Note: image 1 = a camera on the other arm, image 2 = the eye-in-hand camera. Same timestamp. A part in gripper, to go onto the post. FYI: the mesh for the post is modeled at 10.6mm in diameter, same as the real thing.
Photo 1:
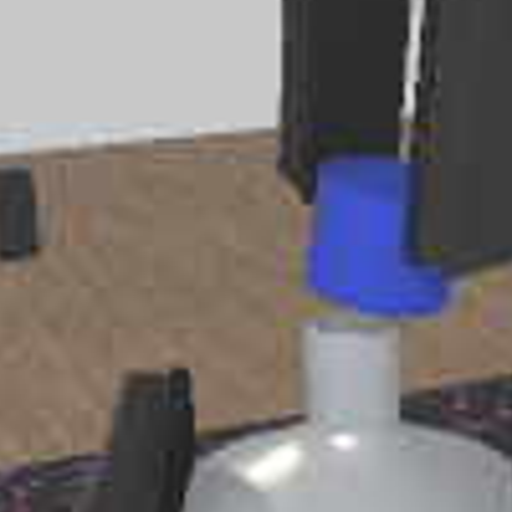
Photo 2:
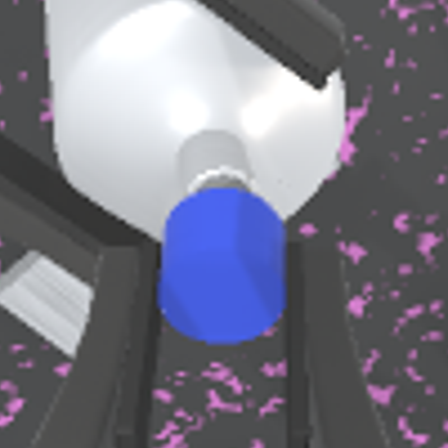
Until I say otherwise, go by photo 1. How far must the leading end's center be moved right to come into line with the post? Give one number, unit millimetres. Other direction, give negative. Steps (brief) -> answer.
Leading end at (376, 290), post at (351, 322)
Gap along the axis ≈ 3.3 mm
Pushed straight on, it lands at (376, 318)
Its miss has a component of 24.4 px right
Scale that way ≈ 8.79 px/mm
Offset = 24.4 / 8.79 = 2.8 mm
=> -2.8

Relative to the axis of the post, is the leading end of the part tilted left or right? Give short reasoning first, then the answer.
Leading end at (376, 290)
10 mm back along its center line: (391, 206)
If it were straight, that would be at (375, 203)
The difference has a component of 16.1 px right
At about 9.0 px/mm, that's 16.1 / 9.0 = 1.8 mm
Its tail end leans asin(1.8 / 10) = 10° that way, so its leading end points left
=> left
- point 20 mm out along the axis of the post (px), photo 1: (350, 146)
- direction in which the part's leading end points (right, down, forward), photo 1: [-0.18, 0.90, 0.40]
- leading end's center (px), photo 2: (224, 234)
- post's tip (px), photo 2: (222, 202)
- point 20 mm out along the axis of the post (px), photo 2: (243, 283)
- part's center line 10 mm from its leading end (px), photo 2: (222, 281)
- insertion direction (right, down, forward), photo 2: [-0.18, -0.56, 0.81]
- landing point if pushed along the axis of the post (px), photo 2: (221, 221)
